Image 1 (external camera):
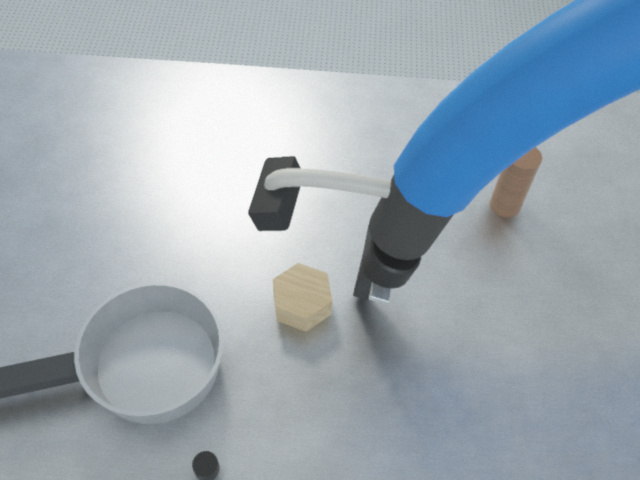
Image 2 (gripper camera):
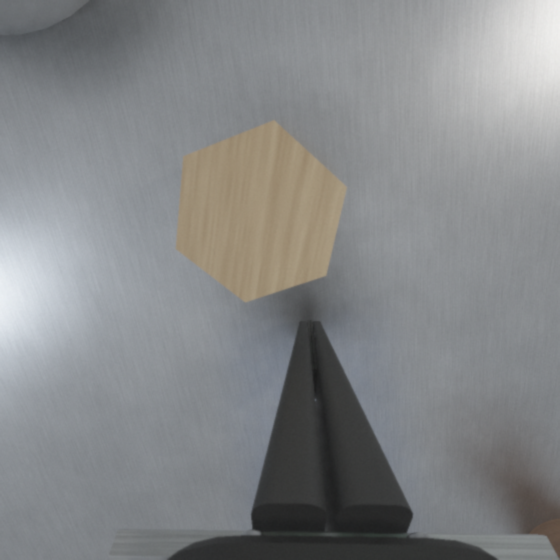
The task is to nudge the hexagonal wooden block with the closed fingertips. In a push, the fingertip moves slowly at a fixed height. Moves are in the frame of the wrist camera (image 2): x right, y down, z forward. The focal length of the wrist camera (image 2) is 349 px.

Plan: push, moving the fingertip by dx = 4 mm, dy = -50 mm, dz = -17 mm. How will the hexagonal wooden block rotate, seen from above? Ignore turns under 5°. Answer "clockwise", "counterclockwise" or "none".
counterclockwise
